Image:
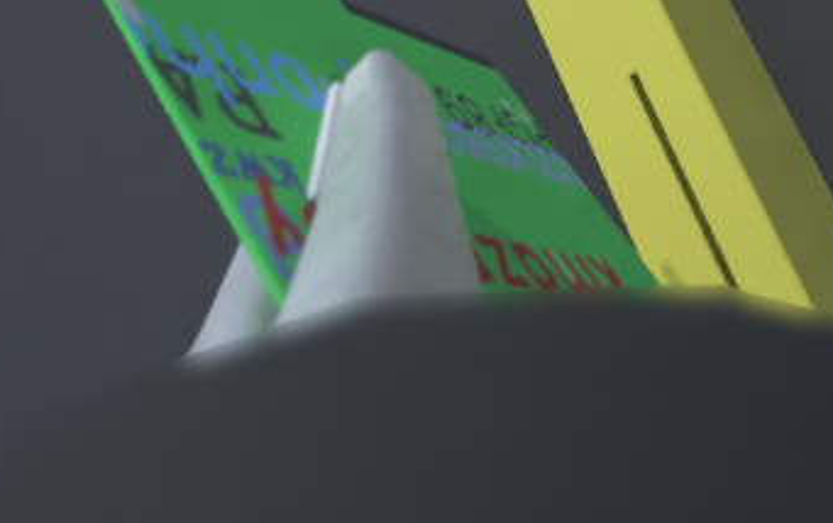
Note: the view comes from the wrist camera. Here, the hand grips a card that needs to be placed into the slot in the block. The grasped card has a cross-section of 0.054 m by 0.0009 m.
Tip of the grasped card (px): (595, 203)
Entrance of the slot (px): (704, 226)
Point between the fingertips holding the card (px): (356, 117)
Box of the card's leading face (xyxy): [489, 65, 718, 363]
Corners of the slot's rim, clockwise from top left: (630, 81), (637, 76), (787, 391), (778, 396)
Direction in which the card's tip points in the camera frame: [0.49, 0.28, 0.82]
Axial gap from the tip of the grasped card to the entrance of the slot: 34.2 mm
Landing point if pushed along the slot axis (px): (705, 217)
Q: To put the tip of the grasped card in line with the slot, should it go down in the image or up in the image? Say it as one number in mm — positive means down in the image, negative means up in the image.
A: 1.4
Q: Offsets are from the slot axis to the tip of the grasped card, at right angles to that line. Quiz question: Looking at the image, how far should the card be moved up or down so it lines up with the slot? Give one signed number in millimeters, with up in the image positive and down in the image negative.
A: -1.4 mm
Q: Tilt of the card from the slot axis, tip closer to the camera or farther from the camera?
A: Farther
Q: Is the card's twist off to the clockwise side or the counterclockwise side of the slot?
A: counterclockwise
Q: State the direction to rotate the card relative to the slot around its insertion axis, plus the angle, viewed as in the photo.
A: clockwise, 14°
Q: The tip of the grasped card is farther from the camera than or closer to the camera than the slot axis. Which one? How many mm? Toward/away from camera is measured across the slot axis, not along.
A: 0.1 mm closer
